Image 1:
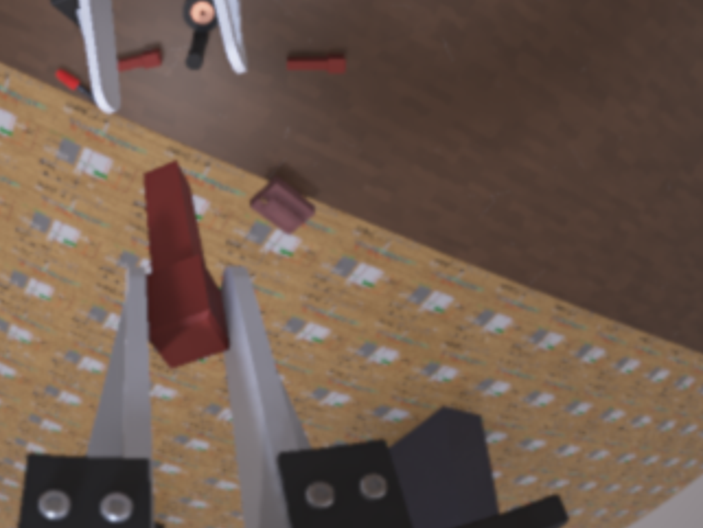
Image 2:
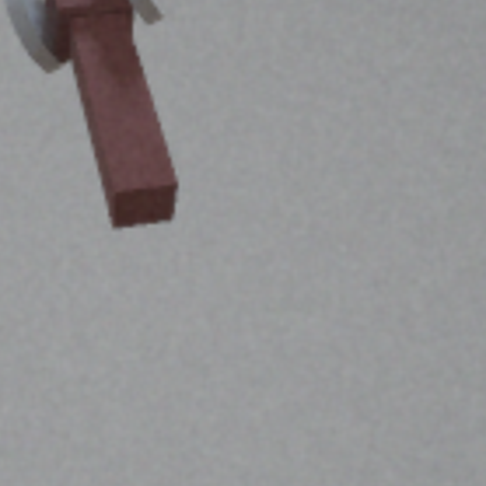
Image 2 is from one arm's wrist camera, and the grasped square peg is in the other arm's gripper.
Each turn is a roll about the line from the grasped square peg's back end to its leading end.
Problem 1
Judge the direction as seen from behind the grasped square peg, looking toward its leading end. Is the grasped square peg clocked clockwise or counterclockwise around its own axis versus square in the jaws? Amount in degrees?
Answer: Counterclockwise, 28°
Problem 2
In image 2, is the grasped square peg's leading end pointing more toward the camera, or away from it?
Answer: Toward
